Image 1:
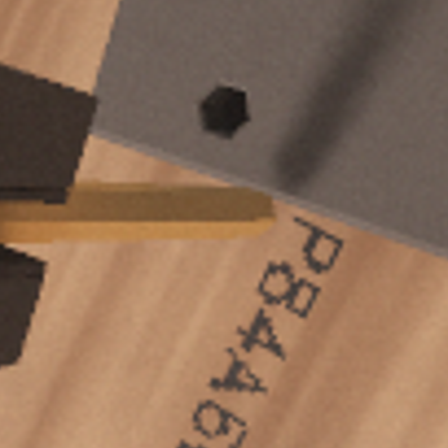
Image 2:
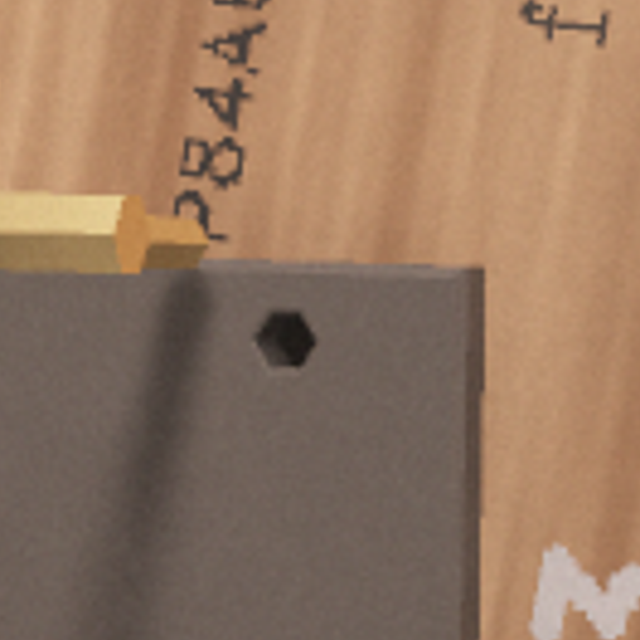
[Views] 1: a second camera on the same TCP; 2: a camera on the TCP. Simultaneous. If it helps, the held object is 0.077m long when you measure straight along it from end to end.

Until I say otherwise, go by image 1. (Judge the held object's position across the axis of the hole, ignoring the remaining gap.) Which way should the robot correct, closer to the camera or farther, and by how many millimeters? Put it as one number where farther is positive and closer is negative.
+7.4 mm
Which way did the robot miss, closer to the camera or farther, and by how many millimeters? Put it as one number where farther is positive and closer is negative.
-7.4 mm
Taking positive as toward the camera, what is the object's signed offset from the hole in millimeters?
+7.4 mm
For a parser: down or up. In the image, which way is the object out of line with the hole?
down
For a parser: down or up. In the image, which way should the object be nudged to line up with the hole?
up
